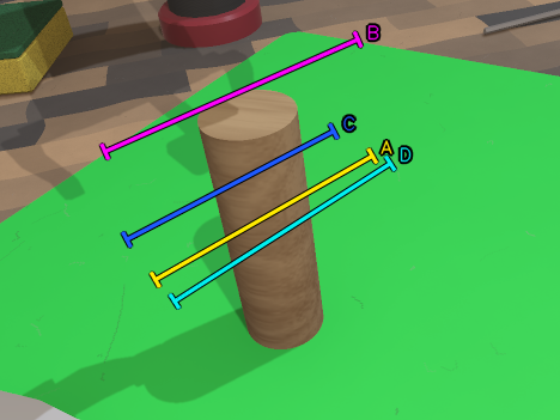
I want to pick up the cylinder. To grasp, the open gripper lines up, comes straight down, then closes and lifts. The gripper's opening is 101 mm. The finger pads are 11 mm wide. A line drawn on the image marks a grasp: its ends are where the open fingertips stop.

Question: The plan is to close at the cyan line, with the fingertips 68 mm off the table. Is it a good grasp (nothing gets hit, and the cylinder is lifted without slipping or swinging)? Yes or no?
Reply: No
